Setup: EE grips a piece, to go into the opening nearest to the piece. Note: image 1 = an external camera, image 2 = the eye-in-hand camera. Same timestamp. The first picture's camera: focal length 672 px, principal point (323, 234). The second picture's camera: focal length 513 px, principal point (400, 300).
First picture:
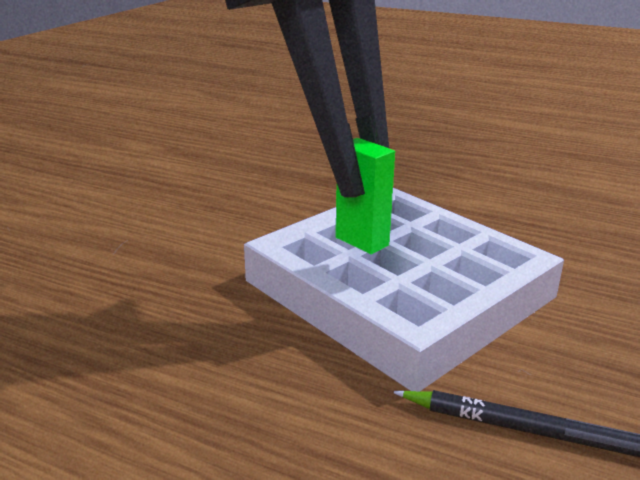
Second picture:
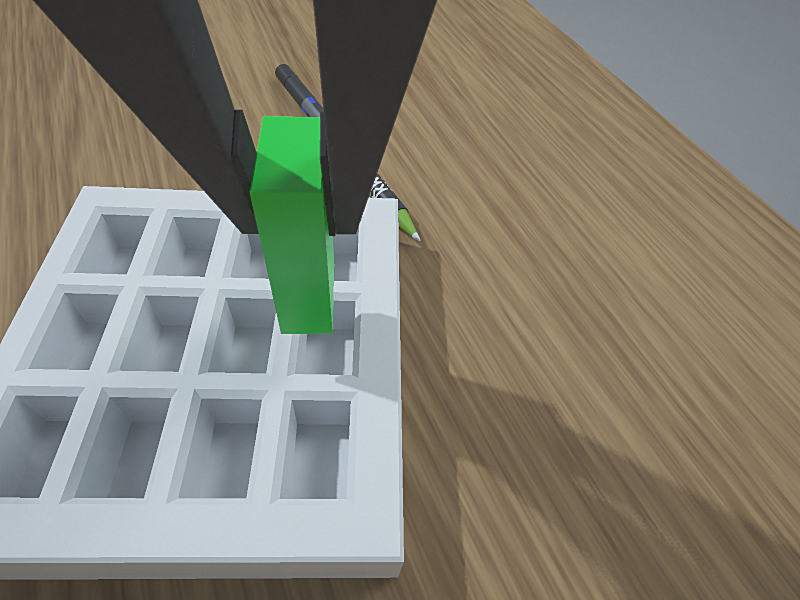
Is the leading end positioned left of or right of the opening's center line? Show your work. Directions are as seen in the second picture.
Leading end at (309, 298), opening at (326, 332)
Gap along the axis ≈ 17.4 mm
Pushed straight in, it lands at (313, 331)
Its miss has a component of 13.0 px left
Scale that way ≈ 3.26 px/mm
Offset = 13.0 / 3.26 = 4.0 mm
=> left
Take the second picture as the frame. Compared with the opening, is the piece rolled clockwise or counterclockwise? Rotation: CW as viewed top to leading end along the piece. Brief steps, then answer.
Across its leading end, its midline runs from (284, 298) to (333, 298)
Matched to the opening, that would run from (284, 297) to (333, 299)
So it's rolled about 2° counterclockwise
=> counterclockwise
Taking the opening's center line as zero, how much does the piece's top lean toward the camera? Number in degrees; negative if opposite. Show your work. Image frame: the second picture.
Leading end at (309, 298)
50 mm back along its center line: (290, 153)
If it were straight, that would be at (290, 153)
The difference has a component of 0.0 px away from the camera
At about 3.08 px/mm, that's 0.0 / 3.08 = 0.0 mm
Its top leans asin(0.0 / 50) = 0° that way
=> 0
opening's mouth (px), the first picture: (355, 274)
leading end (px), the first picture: (362, 241)
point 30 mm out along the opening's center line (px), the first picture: (357, 221)
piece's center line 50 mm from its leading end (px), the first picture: (365, 148)
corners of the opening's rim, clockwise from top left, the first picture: (324, 269), (348, 258), (386, 278), (362, 291)
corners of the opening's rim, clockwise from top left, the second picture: (303, 296), (355, 297), (352, 371), (294, 370)
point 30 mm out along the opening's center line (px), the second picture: (321, 270)
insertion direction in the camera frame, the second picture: [-0.07, 0.60, 0.80]
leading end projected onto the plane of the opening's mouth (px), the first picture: (361, 271)
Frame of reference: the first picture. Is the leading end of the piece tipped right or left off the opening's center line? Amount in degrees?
0°
